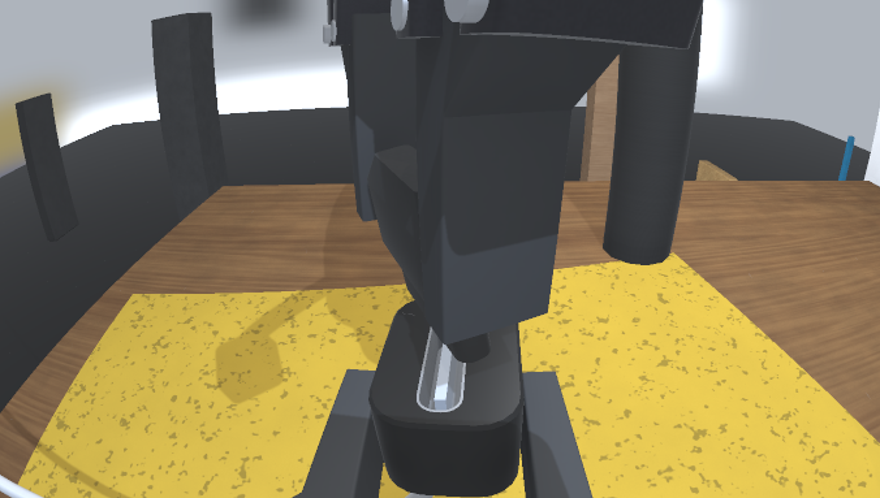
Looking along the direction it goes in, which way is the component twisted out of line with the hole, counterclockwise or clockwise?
It's twisted 29° counterclockwise out of line.
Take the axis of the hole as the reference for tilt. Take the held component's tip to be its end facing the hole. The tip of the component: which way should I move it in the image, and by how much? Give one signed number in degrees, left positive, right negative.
8°
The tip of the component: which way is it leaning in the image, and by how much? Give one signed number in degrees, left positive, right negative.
-8°
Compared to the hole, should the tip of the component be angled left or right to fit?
Left.
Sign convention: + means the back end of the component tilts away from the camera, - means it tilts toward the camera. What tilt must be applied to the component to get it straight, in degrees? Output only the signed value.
+3
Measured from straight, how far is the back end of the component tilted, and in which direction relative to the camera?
3°, toward the camera
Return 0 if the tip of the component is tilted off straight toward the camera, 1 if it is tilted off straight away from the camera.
1
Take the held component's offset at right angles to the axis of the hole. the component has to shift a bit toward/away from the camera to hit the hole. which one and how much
toward, 4.7 mm
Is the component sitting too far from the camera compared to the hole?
Yes
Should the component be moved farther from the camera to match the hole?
No
